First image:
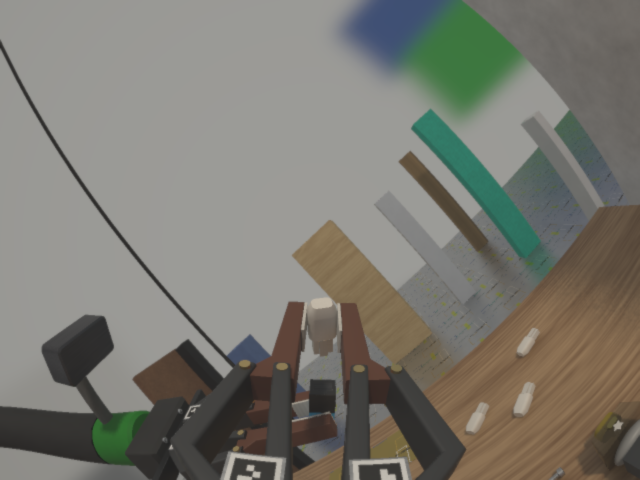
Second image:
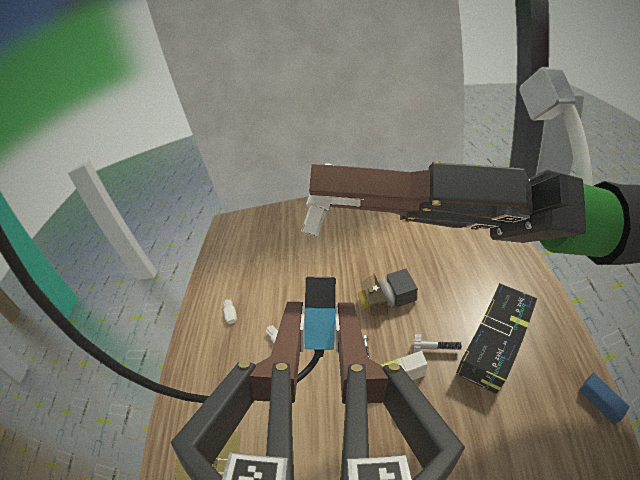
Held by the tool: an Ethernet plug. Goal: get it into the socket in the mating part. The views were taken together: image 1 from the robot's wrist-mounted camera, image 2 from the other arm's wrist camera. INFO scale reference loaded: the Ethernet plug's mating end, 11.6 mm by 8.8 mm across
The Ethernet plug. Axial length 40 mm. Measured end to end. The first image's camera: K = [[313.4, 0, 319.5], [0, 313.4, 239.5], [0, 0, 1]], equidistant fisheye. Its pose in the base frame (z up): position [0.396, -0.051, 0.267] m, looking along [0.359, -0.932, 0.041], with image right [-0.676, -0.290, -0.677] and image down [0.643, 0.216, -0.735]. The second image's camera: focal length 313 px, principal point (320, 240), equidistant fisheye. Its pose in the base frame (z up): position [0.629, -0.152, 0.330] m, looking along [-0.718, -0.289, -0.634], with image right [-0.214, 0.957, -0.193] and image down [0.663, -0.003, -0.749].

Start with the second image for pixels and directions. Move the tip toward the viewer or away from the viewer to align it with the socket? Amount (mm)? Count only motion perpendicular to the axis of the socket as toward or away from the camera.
0.7 mm away
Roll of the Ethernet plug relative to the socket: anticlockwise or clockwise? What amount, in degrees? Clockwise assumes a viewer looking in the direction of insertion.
11.3 degrees anticlockwise
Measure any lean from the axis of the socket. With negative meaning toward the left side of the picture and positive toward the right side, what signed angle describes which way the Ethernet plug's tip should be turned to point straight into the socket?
+17.9°
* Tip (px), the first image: (322, 349)
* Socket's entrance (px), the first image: (322, 386)
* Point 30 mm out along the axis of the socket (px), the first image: (324, 348)
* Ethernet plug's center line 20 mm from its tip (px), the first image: (322, 327)
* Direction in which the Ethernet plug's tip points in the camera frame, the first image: [0.01, 0.85, 0.52]
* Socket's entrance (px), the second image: (320, 277)
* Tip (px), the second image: (307, 233)
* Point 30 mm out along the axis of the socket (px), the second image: (322, 222)
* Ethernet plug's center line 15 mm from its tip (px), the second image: (316, 207)
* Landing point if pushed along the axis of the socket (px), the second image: (306, 276)
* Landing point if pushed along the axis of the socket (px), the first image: (321, 379)
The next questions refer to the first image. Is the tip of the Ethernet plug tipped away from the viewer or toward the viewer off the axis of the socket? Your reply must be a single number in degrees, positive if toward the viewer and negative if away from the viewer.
-18.0
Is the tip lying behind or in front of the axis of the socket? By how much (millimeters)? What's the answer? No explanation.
7.8 mm behind
